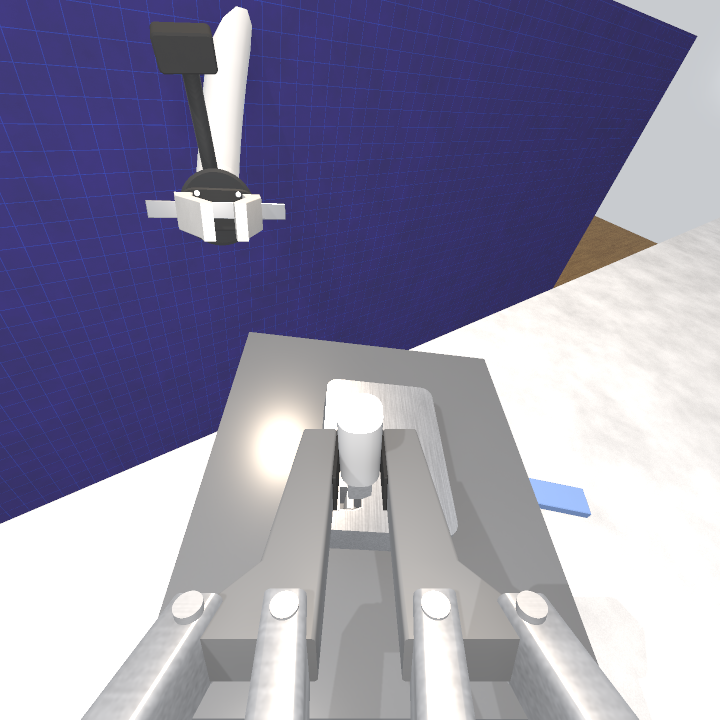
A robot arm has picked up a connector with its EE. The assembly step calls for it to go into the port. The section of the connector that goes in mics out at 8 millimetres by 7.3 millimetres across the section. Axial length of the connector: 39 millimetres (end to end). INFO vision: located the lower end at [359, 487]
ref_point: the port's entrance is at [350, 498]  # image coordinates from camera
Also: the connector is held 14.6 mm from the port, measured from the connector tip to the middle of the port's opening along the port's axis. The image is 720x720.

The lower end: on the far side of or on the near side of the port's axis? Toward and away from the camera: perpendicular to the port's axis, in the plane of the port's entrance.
near side
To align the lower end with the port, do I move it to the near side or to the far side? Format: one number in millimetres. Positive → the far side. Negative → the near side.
3
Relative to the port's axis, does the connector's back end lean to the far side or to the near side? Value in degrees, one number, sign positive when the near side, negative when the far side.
4
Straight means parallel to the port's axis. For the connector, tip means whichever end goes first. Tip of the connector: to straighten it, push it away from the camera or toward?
Toward
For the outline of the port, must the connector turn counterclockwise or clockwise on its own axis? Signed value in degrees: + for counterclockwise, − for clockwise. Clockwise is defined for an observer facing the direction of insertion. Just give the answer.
1
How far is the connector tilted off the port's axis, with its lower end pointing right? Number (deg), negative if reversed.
8
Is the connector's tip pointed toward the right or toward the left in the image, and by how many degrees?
Toward the right, 8°
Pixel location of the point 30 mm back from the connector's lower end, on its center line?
[359, 432]
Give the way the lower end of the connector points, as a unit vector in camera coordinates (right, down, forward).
[0.00, 0.72, 0.70]
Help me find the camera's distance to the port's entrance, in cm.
14.5 cm
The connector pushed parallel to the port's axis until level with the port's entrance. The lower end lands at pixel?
[353, 509]
